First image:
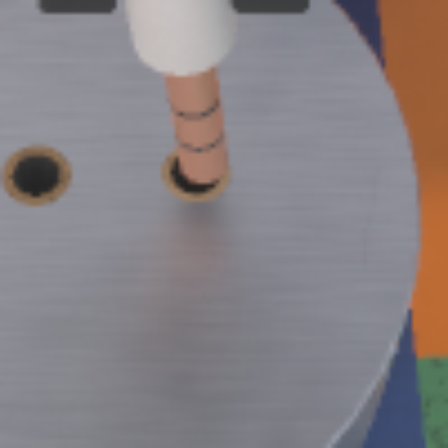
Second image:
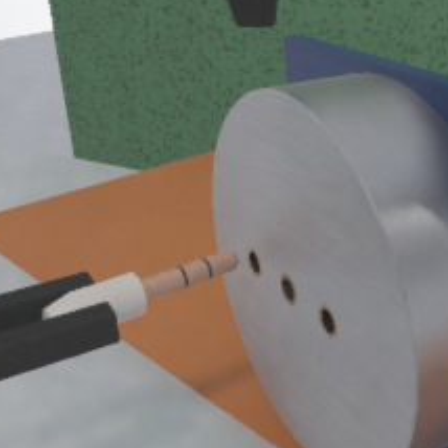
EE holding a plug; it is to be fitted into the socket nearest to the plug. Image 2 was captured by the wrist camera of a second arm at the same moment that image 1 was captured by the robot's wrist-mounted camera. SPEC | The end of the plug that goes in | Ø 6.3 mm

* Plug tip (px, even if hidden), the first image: (205, 166)
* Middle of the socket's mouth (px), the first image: (196, 172)
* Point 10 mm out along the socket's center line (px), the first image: (197, 132)
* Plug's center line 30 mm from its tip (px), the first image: (184, 32)
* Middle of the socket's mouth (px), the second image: (254, 262)
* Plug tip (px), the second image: (234, 258)
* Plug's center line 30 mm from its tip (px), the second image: (136, 293)
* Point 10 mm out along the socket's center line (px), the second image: (223, 271)
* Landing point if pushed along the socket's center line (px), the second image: (252, 253)
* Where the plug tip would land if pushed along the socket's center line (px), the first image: (204, 189)
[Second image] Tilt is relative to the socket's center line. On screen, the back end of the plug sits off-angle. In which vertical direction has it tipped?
Down
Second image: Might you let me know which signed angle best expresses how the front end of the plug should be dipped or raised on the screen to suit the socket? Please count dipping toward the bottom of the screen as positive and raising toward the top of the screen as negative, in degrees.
+3°
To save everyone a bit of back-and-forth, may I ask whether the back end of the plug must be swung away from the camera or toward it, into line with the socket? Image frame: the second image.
Away
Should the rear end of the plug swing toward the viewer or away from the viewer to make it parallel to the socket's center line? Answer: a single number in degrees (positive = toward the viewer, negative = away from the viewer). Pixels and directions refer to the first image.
-1
